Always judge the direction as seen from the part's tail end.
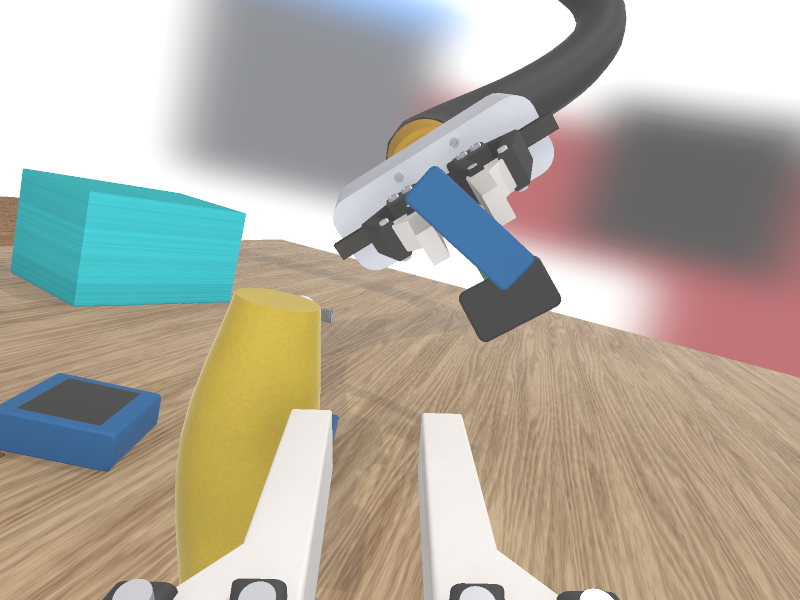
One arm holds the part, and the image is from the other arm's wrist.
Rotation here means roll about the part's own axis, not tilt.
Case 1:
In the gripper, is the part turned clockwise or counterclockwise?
clockwise
